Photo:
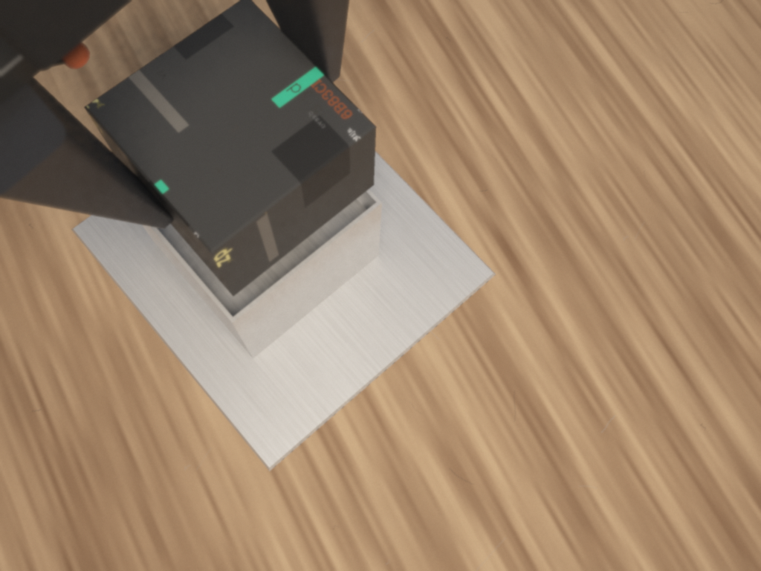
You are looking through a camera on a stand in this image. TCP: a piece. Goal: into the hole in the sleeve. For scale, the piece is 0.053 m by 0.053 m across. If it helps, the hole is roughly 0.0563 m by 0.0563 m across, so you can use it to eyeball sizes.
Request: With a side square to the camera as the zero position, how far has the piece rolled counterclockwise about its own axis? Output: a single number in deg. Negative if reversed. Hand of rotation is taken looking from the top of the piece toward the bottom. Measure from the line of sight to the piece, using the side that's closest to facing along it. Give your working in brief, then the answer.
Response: Across its bottom, its midline runs from (178, 230) to (315, 127)
Square to the camera, that would run from (163, 201) to (331, 154)
So it's rolled about 23° counterclockwise
So: 23
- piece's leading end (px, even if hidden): (248, 177)
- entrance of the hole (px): (248, 193)
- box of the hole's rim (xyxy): [120, 82, 376, 317]
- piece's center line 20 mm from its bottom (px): (238, 145)
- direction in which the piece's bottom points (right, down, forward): [-0.03, 0.32, 0.95]
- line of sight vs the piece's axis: 27°

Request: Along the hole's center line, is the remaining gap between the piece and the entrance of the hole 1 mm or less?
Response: no
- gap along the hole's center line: 9.6 mm
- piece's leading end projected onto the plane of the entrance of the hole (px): (252, 191)
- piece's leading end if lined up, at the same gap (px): (244, 180)
